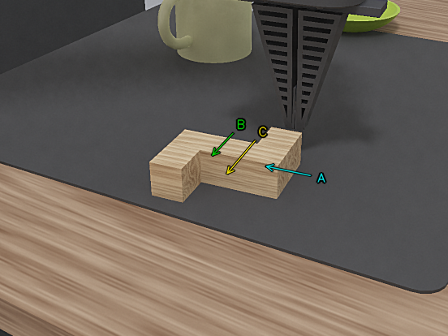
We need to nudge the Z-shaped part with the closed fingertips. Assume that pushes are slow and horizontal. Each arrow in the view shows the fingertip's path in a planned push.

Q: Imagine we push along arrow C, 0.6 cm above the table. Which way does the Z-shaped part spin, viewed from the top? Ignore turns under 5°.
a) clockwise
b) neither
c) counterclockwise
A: b
